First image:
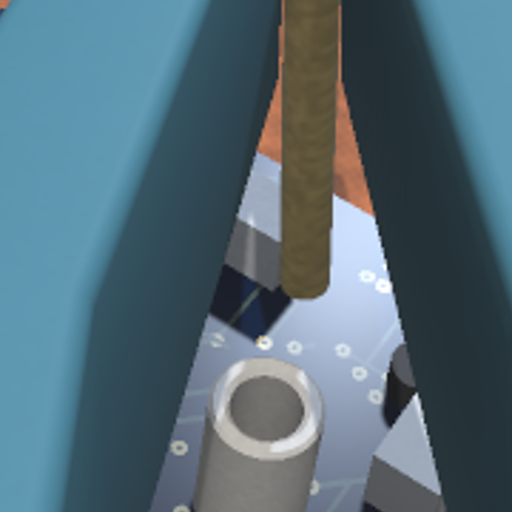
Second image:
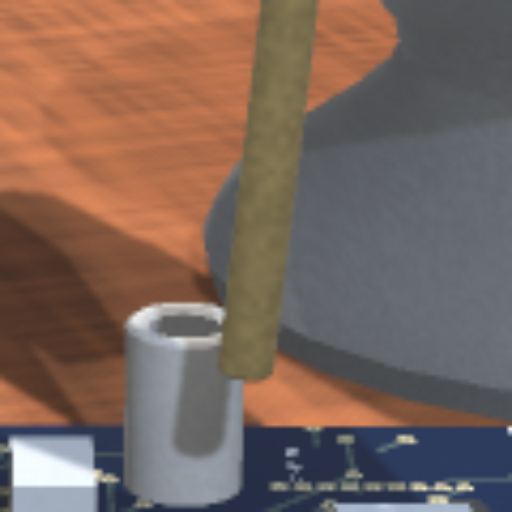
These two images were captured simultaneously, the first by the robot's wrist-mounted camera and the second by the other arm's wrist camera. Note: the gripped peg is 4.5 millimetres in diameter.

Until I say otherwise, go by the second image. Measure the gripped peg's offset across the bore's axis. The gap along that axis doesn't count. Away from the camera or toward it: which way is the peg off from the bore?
toward
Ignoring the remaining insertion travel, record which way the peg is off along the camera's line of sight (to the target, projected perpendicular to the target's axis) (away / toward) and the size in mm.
Toward, 12.1 mm
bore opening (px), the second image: [186, 321]
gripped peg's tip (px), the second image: [244, 373]
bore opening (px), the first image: [267, 404]
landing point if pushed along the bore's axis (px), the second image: [244, 377]
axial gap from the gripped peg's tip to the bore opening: 0.4 mm
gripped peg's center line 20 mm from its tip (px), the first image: [308, 123]
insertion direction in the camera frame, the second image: [0.00, 0.95, 0.31]
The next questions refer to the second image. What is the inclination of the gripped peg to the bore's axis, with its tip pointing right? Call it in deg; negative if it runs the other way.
-5.0
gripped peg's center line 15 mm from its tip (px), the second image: [266, 193]
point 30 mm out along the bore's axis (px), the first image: [312, 156]
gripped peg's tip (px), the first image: [304, 282]
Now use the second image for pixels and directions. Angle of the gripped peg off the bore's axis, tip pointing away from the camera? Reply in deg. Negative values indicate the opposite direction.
-3.3
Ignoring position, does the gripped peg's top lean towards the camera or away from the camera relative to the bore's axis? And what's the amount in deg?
3.3° away
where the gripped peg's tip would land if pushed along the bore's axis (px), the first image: [304, 285]
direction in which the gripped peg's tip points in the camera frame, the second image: [-0.09, 0.96, 0.26]
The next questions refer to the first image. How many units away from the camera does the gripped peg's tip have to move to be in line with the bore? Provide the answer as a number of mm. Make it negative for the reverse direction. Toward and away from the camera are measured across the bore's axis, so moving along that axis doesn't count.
-12.9
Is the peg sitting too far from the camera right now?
Yes
